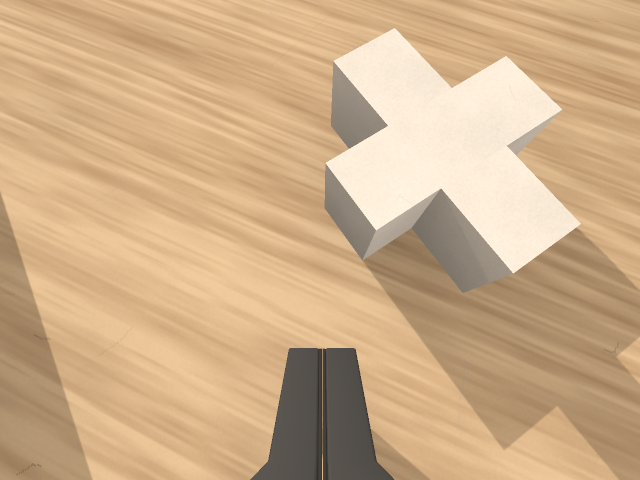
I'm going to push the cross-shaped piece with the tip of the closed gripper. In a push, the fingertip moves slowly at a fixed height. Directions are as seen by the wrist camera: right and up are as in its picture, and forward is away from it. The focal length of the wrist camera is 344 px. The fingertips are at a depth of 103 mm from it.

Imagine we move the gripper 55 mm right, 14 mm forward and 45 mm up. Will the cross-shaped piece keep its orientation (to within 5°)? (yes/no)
no
